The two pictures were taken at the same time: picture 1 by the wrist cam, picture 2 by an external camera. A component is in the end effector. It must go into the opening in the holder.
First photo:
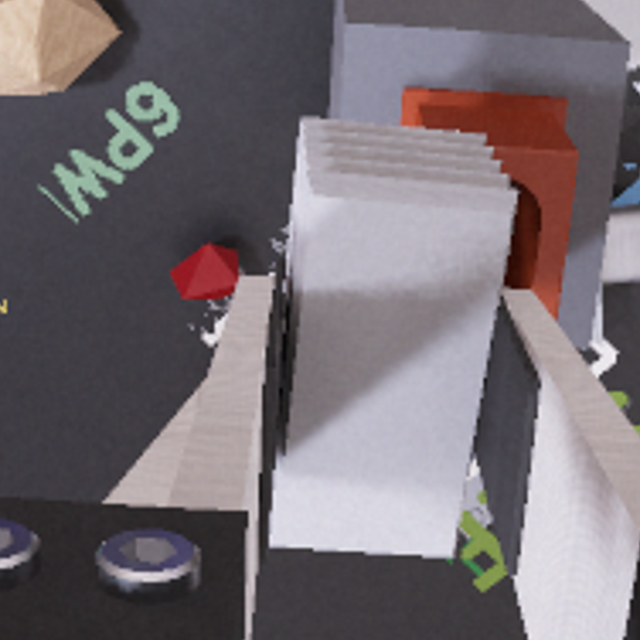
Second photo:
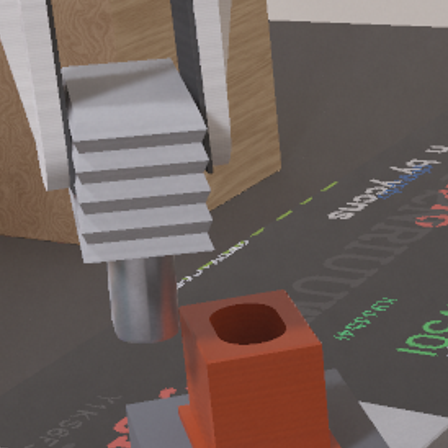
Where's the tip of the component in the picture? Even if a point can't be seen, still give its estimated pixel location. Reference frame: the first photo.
(361, 243)

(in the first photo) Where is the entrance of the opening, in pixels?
(493, 246)

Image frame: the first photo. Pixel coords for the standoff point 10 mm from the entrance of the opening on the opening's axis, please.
(503, 274)

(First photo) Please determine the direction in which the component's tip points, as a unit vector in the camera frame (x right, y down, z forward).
[-0.03, -0.41, 0.91]

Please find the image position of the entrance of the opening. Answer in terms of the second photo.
(247, 323)

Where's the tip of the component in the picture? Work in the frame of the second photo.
(145, 324)

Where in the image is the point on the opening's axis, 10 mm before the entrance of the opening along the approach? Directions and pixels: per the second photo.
(242, 269)

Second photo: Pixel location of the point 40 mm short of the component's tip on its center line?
(127, 97)

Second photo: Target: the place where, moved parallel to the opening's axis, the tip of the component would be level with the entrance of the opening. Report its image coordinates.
(147, 339)

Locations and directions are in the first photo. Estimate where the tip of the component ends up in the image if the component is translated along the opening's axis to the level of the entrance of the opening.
(360, 236)

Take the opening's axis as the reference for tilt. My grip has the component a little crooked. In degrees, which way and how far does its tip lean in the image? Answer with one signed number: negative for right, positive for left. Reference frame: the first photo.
2°

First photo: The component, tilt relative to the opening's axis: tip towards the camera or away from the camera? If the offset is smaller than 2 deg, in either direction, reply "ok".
ok

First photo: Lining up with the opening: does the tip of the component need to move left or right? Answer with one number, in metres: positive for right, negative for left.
0.0169

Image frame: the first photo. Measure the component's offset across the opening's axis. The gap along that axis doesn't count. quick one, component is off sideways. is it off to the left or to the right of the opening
to the left

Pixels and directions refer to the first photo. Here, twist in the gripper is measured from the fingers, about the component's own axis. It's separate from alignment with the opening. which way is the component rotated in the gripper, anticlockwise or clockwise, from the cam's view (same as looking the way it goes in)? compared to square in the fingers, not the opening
clockwise

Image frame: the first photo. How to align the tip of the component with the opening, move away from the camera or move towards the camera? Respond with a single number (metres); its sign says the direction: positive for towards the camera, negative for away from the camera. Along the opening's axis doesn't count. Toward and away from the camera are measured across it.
-0.0052

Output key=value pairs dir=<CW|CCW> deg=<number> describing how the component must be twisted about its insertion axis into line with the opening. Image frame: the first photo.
dir=CCW deg=3
